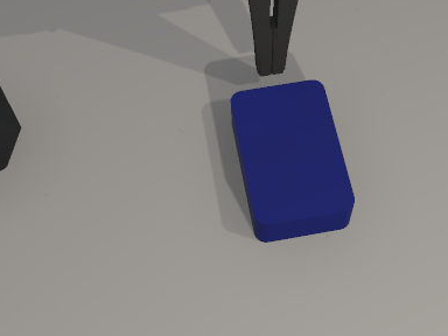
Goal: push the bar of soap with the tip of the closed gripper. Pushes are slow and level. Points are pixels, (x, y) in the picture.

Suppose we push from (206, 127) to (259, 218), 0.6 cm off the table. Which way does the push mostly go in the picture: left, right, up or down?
down

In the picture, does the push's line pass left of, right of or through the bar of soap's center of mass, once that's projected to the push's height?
Left of it

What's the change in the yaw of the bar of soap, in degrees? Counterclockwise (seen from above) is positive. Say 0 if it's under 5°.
11
